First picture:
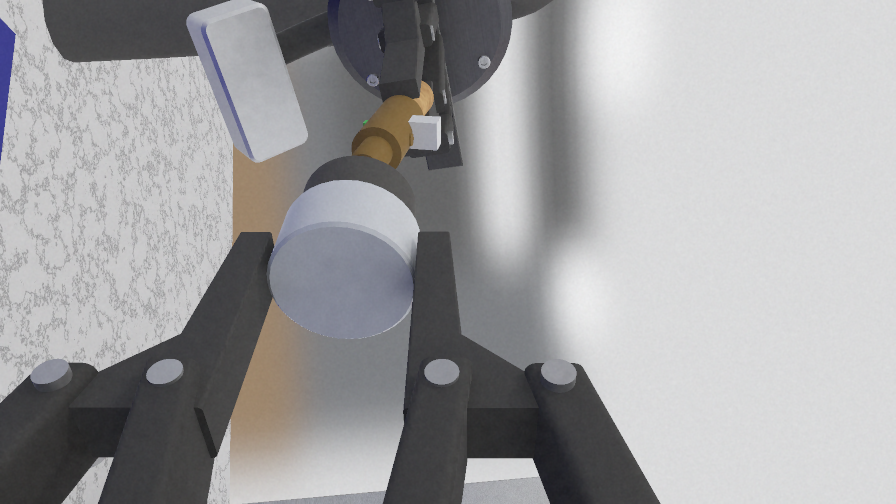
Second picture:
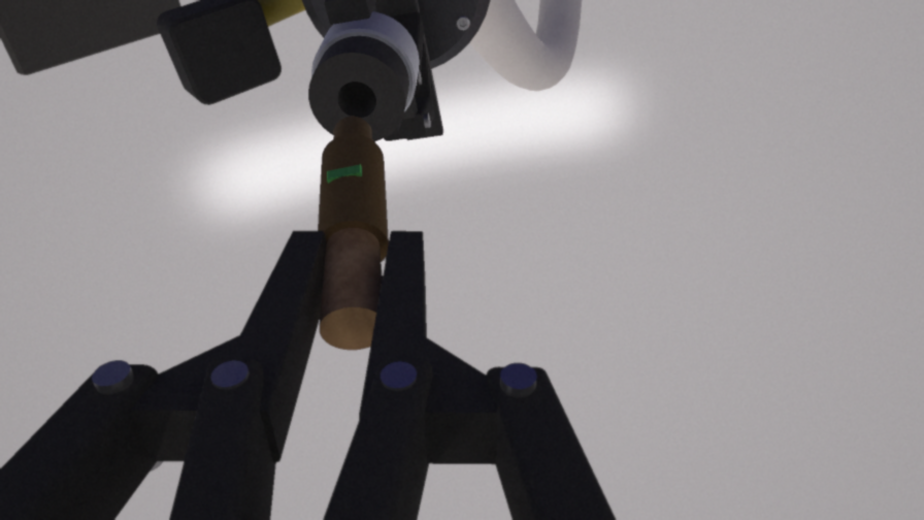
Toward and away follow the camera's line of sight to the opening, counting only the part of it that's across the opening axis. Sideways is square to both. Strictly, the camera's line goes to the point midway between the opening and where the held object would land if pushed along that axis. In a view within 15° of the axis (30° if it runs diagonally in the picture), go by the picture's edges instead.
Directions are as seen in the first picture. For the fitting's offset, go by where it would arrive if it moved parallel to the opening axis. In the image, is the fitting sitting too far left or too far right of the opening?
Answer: Left
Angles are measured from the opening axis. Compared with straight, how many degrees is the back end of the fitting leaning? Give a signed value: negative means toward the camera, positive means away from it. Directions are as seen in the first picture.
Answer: +3°
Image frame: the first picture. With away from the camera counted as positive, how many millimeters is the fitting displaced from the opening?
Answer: 2.7 mm
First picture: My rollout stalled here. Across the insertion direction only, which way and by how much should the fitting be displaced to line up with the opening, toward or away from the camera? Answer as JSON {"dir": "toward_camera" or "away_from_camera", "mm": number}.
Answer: {"dir": "toward_camera", "mm": 2.7}
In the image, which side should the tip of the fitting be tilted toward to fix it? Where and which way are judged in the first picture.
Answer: Right
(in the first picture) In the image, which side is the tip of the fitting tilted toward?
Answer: Left
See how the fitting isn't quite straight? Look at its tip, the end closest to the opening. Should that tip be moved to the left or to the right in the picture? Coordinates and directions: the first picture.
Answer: Right
